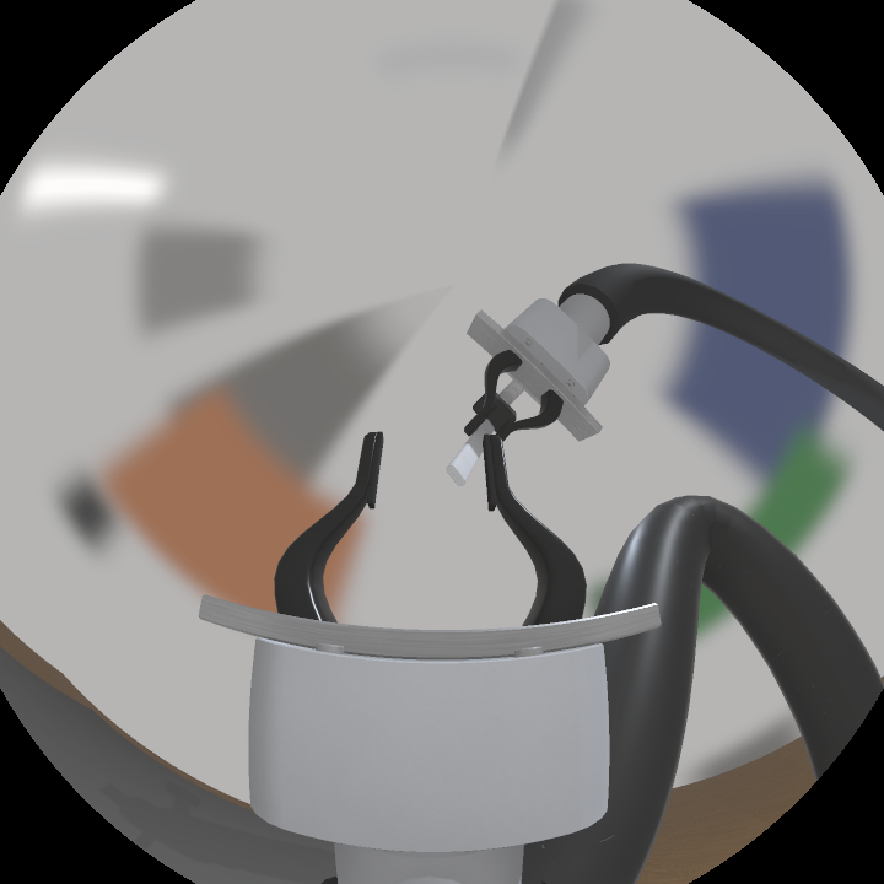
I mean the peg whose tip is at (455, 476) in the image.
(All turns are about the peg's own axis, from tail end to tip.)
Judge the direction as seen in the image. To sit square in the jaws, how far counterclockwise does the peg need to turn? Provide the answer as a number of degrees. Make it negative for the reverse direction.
+10

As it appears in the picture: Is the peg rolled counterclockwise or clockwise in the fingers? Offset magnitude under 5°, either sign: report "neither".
clockwise

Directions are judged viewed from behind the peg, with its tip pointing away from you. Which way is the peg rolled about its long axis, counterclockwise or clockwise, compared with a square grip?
counterclockwise
